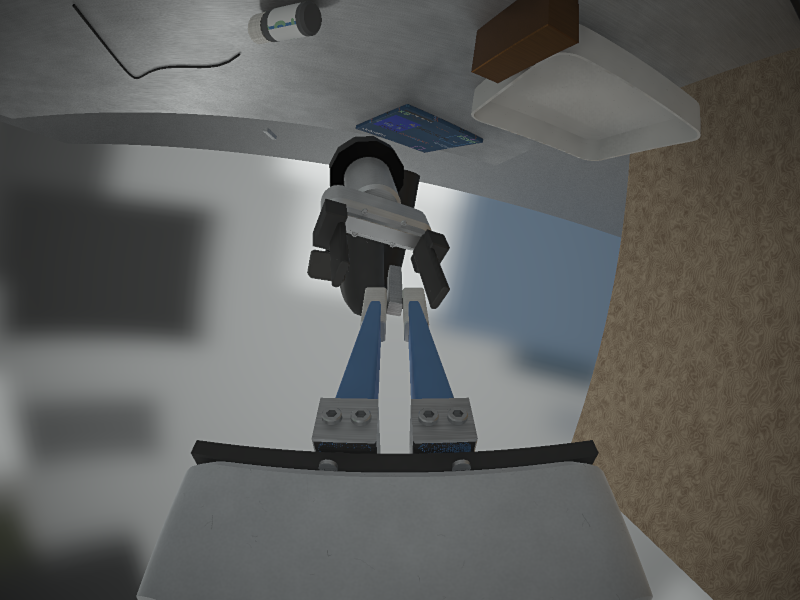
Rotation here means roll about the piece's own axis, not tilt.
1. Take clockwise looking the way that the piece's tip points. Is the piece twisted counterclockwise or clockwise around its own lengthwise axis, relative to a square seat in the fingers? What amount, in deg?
11 degrees clockwise
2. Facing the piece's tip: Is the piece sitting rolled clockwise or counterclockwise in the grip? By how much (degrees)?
11 degrees counterclockwise
